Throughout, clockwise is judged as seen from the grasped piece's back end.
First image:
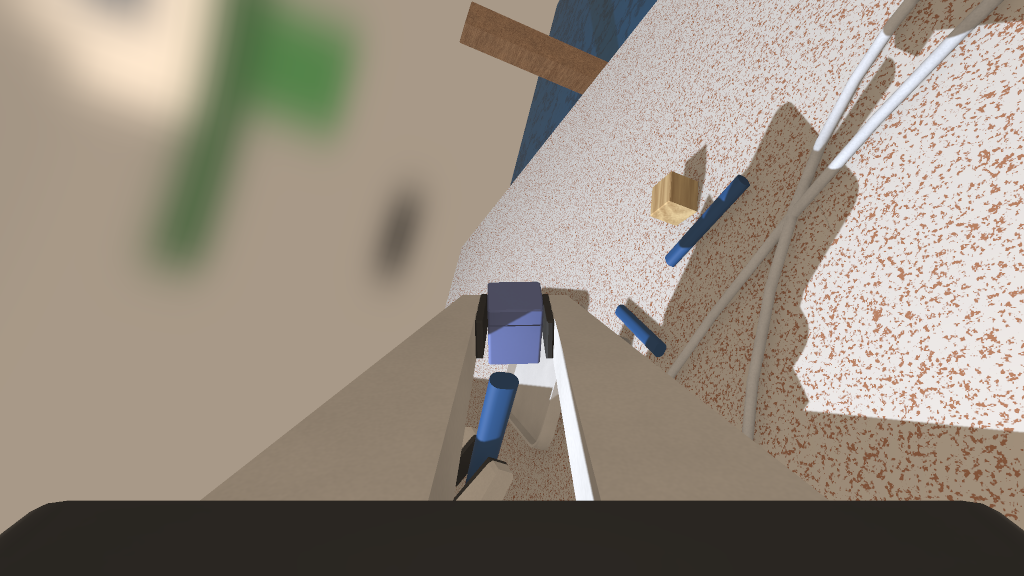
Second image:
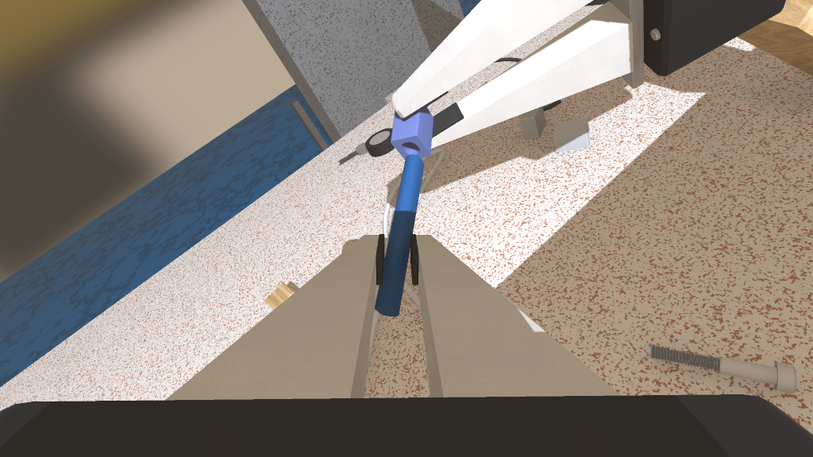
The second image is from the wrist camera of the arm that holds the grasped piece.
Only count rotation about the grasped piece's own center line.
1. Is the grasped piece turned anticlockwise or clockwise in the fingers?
Anticlockwise
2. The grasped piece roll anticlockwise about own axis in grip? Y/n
Yes
